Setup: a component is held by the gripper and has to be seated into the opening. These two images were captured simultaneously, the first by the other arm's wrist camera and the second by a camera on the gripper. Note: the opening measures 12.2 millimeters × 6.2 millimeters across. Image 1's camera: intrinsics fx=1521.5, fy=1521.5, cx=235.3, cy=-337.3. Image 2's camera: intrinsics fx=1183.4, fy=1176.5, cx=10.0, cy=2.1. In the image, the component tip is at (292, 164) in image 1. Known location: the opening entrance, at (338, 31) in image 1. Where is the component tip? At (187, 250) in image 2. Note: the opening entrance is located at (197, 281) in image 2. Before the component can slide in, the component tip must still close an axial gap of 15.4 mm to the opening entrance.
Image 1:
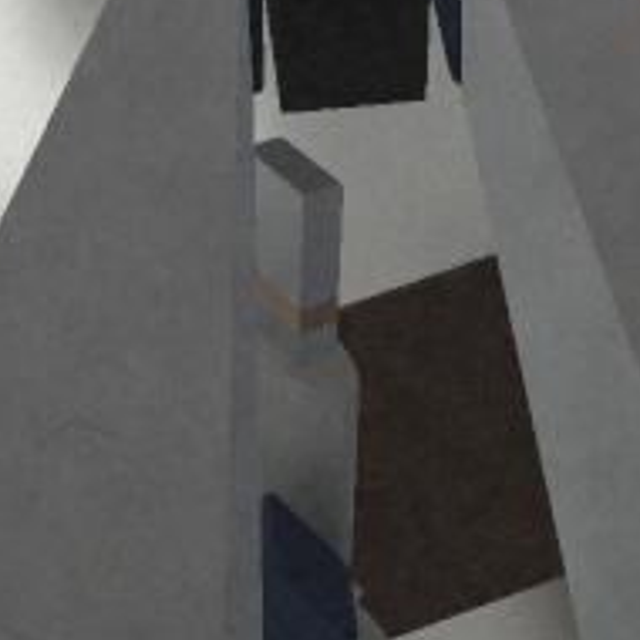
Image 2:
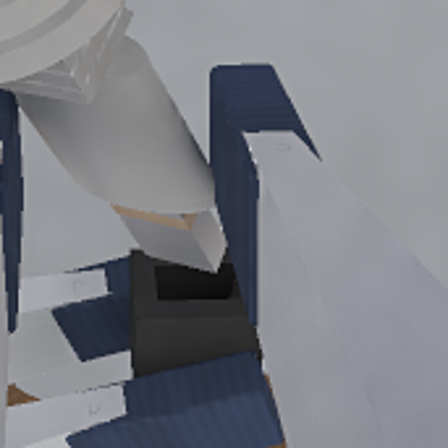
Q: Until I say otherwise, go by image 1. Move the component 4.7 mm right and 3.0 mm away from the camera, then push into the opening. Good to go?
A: No. Tilt the component's back end 3° right and 20° away from the camera, pivoting on its leading end. Roll it 28° counterclockwise, as seen from its back end. Then make that move, and guide it straight in.
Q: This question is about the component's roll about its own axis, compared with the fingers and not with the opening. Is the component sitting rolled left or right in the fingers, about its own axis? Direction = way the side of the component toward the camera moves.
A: right
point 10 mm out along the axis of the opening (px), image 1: (338, 103)
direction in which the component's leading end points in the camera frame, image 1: [0.02, -0.98, -0.21]
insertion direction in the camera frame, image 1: [-0.04, -0.84, -0.54]
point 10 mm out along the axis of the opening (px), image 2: (199, 242)
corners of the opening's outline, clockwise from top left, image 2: (154, 265), (235, 262), (241, 298), (157, 301)
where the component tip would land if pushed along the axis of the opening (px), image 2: (183, 311)
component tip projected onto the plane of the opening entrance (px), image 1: (289, 55)
